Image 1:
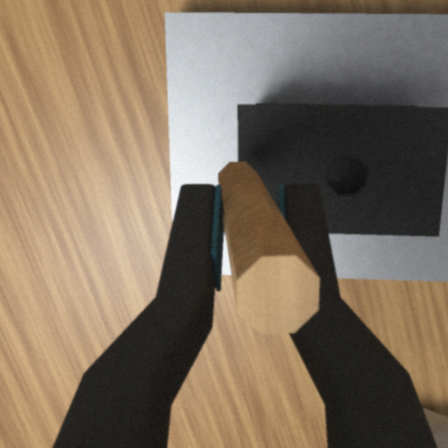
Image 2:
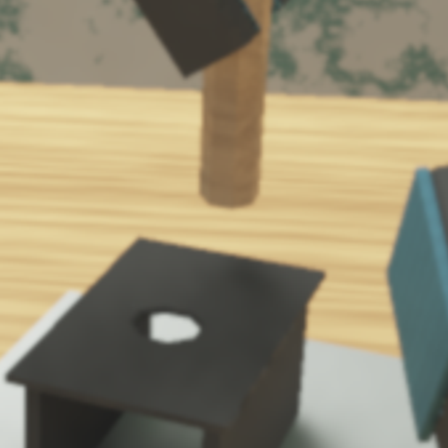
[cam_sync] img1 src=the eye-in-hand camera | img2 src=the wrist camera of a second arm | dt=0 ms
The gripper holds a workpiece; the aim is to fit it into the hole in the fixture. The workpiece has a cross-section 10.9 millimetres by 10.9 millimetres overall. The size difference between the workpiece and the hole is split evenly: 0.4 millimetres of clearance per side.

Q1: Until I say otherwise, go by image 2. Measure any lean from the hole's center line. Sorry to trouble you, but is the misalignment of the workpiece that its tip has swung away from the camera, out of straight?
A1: Yes
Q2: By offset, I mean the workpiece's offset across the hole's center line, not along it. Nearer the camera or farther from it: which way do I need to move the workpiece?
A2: Nearer the camera.
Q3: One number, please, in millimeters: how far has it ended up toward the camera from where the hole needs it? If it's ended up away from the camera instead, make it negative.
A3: -30.3 mm
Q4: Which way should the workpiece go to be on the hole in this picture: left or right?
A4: left
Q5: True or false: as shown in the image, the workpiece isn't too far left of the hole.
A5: True
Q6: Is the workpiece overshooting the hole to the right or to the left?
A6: right
